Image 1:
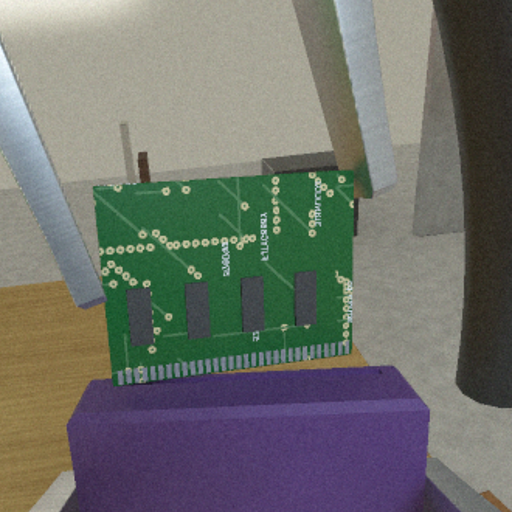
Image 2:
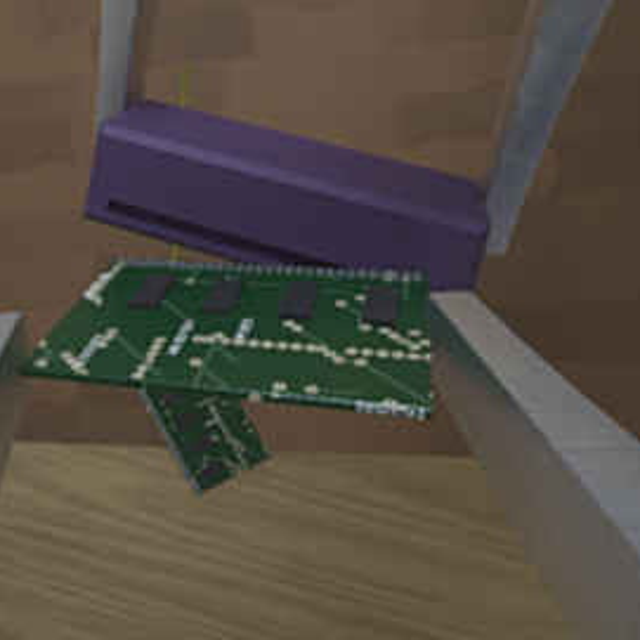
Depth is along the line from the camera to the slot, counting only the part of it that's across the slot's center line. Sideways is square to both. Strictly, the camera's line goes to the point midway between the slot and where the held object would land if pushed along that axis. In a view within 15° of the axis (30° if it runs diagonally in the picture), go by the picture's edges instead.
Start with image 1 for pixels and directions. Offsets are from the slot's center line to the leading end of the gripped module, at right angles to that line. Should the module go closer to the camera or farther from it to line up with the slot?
Closer
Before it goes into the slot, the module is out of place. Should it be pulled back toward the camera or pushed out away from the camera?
Pulled back
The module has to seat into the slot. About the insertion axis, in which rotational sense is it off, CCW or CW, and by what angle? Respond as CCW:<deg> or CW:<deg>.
CCW:15
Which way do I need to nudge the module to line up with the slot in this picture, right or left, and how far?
Right, 3.3 mm
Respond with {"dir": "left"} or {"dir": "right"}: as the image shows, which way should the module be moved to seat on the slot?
{"dir": "right"}
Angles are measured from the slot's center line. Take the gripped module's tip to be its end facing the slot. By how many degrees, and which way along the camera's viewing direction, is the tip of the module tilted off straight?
3° toward the camera
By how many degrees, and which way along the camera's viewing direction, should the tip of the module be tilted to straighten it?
3° away from the camera
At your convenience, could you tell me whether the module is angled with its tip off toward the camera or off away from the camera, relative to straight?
Toward
